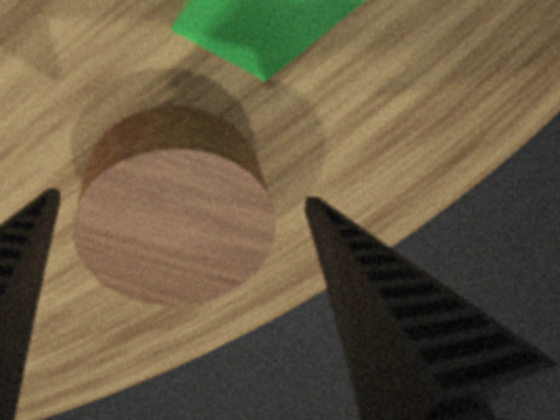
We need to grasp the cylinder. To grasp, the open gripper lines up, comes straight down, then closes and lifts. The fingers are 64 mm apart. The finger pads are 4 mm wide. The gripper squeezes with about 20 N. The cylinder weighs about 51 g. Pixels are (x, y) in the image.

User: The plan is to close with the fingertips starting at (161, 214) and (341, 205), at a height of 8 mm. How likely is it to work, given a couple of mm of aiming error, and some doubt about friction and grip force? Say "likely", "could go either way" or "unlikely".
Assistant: unlikely
